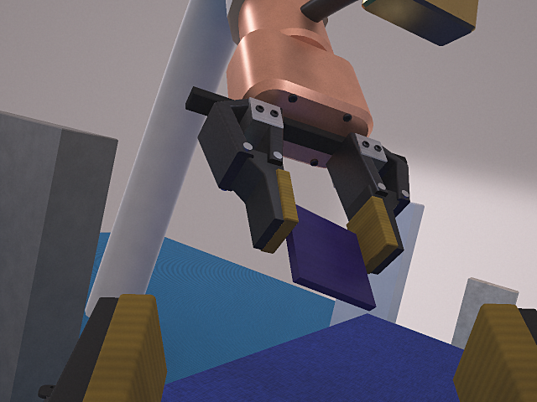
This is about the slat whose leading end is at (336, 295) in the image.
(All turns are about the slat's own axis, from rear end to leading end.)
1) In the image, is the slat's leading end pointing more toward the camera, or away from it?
toward
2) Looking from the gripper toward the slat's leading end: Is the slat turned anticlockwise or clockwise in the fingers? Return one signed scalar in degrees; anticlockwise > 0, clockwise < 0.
13
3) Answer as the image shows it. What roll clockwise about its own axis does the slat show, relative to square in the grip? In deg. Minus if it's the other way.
13
